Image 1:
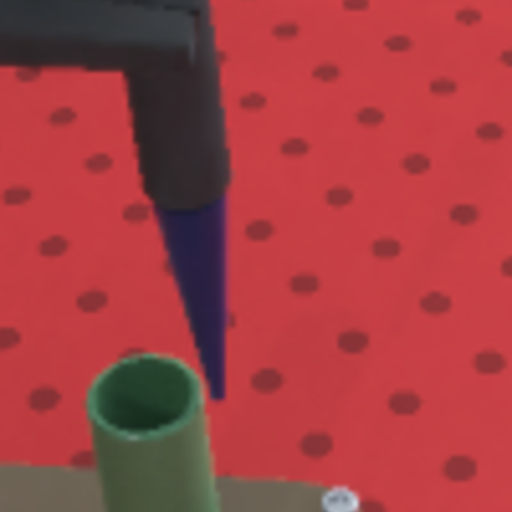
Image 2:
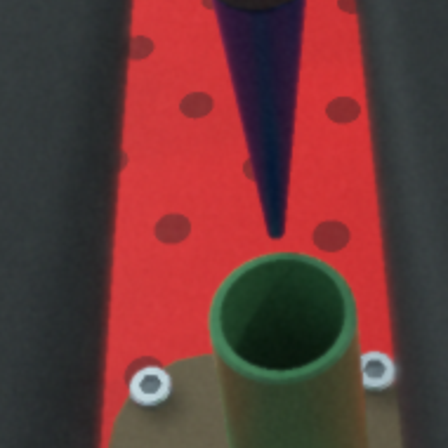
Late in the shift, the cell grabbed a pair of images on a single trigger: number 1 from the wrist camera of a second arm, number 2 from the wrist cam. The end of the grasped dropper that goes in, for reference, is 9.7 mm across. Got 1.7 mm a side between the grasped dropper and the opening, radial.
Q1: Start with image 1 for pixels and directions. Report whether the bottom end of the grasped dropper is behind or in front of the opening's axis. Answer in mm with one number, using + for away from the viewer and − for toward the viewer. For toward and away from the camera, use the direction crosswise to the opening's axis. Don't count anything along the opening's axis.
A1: -2.4
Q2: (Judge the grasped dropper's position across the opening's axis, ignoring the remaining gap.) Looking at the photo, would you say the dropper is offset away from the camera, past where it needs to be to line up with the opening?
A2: No
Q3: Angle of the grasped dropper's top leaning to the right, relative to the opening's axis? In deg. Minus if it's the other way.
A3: -1
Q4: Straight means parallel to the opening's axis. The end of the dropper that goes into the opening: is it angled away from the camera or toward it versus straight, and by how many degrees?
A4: Away from the camera, 2°
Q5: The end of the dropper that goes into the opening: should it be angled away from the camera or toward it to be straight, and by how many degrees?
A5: Toward the camera, 2°
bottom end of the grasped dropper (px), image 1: [218, 395]
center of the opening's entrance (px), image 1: [143, 394]
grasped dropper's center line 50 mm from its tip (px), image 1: [176, 109]
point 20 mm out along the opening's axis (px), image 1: [126, 285]
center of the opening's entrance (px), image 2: [282, 313]
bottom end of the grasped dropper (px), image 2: [276, 232]
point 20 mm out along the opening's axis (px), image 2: [266, 185]
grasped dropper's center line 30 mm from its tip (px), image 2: [262, 36]
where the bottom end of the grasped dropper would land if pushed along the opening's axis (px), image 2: [276, 233]
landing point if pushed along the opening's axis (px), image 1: [218, 396]
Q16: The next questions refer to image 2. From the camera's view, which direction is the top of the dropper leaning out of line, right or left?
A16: Right
